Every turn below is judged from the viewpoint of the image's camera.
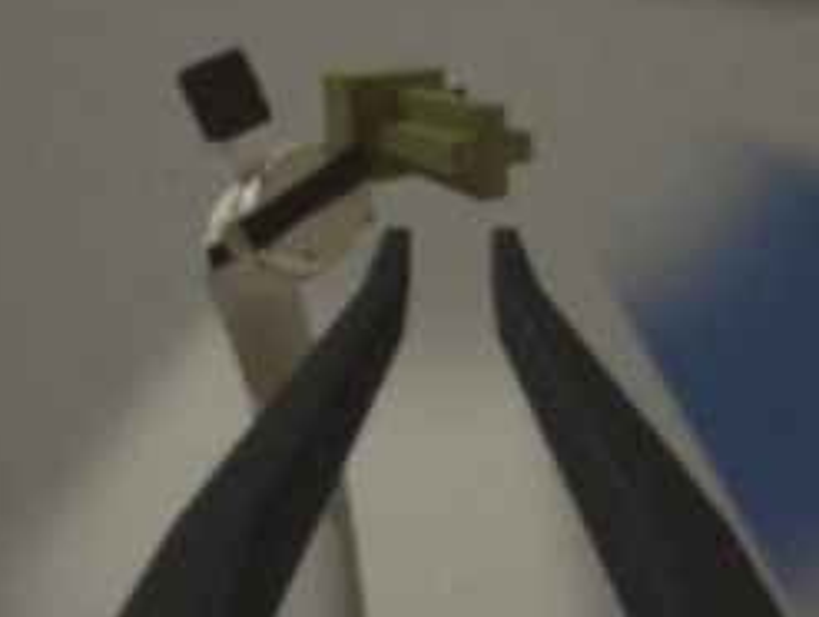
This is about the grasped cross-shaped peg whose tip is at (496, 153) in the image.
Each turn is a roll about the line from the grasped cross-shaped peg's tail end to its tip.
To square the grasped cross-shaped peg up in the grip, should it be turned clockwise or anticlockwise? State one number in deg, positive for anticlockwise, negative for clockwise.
16

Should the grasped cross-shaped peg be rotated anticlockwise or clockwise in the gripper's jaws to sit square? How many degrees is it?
Anticlockwise, 16°
